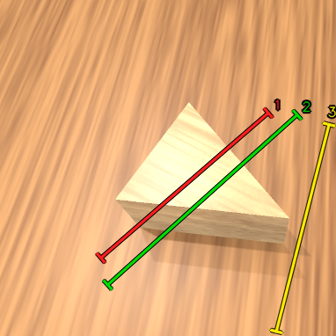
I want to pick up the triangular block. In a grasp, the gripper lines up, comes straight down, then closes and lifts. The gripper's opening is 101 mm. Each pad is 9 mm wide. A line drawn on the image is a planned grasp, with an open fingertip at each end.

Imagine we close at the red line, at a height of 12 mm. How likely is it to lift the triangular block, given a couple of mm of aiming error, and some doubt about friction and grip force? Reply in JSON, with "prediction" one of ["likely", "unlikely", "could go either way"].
{"prediction": "likely"}
